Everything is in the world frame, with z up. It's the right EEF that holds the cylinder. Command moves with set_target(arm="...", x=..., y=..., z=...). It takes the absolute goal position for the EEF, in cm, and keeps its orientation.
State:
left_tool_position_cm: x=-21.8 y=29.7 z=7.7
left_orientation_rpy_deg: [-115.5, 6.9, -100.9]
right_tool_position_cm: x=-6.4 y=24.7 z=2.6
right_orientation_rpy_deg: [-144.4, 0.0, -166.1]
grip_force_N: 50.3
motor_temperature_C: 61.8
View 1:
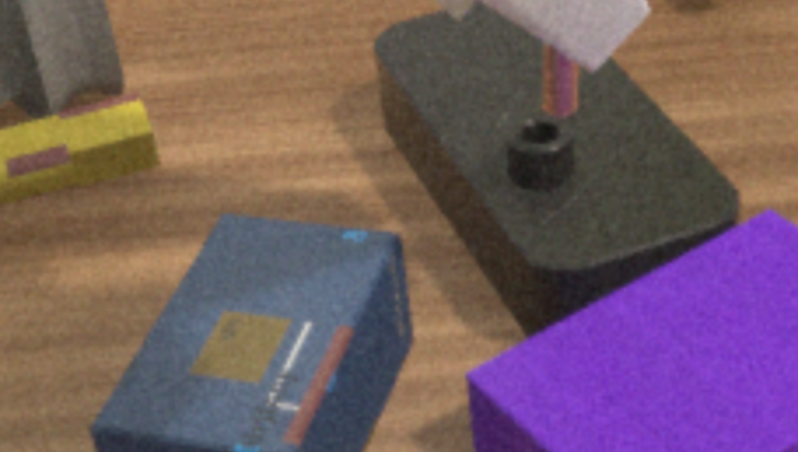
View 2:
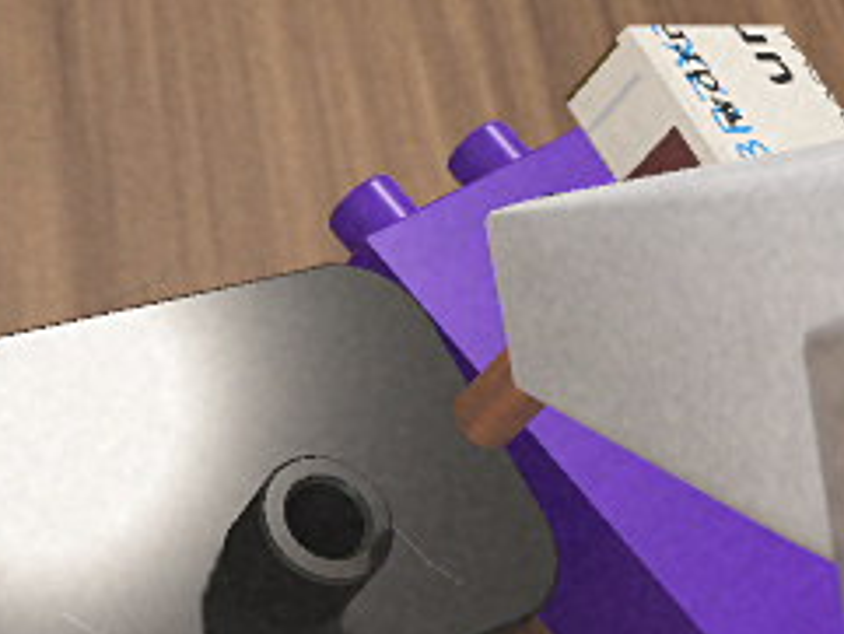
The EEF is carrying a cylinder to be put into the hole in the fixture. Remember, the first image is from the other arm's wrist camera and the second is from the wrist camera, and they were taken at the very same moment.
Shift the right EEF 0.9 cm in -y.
set_target(arm="right", x=-6.4, y=23.8, z=2.6)
